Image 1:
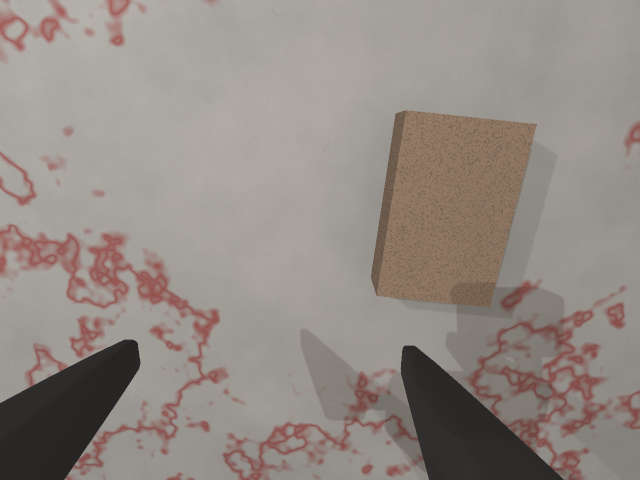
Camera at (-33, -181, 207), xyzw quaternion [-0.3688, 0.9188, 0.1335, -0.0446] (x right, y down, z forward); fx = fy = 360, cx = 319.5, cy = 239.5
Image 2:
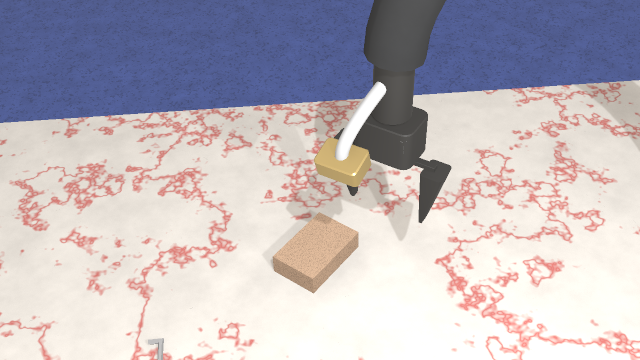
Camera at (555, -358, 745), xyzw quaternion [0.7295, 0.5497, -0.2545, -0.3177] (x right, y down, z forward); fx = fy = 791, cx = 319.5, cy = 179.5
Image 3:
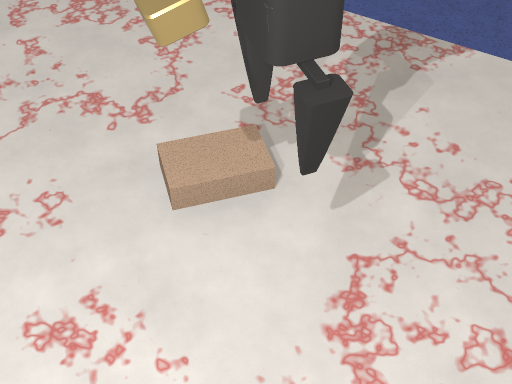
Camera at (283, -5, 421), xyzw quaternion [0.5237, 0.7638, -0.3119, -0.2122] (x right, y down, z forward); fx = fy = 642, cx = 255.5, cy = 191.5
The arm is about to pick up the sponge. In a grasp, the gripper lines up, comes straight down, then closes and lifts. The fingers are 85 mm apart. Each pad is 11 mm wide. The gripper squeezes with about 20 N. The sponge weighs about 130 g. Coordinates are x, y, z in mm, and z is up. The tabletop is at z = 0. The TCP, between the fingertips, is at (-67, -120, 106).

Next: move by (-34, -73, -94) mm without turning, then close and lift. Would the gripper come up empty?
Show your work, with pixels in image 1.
Open fingertips: (352, 207) and (508, 210)
Their height above the table: 12 mm
Way in: clear.
The fingers overlap it by 15 mm from their tips.
Width at the pads: 63 mm
Once gripped, the pads press on it head-on.
Weight: about 130 g
Center of mass: (442, 210), 1 mm horizontally from the middle of where it's gripped
The pads can hold that.
Answer: No.
